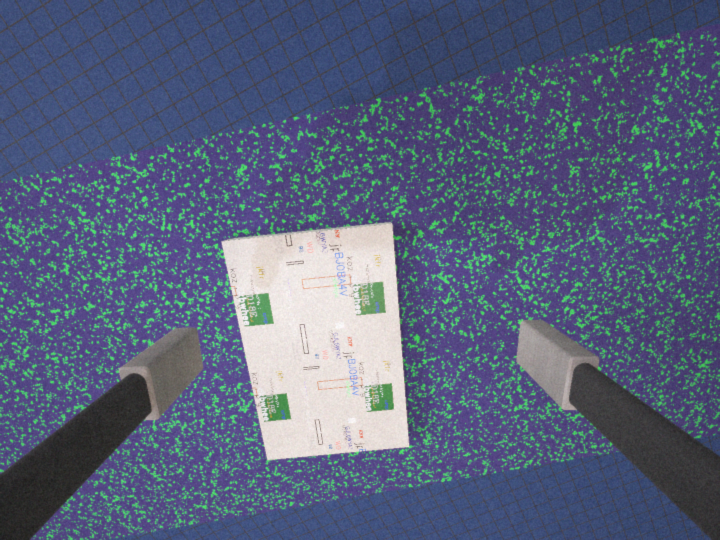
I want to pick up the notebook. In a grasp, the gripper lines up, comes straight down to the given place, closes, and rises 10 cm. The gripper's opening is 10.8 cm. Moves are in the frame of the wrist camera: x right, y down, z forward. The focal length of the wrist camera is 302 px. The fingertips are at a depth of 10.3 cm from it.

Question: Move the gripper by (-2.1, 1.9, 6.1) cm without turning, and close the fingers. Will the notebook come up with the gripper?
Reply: Yes

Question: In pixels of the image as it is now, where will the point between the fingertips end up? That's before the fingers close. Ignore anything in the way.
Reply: (321, 352)
